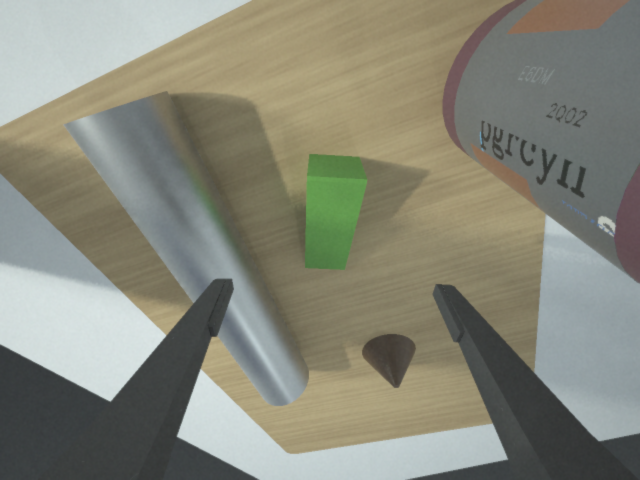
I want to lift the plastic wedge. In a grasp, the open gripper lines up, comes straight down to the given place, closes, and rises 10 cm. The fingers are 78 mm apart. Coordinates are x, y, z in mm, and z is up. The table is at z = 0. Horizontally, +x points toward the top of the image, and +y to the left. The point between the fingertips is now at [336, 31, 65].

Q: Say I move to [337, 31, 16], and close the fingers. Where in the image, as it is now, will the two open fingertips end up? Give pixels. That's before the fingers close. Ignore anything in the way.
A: [255, 218] and [402, 222]

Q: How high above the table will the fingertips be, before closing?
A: 16 mm

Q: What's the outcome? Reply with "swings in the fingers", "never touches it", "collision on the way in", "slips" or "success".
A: success
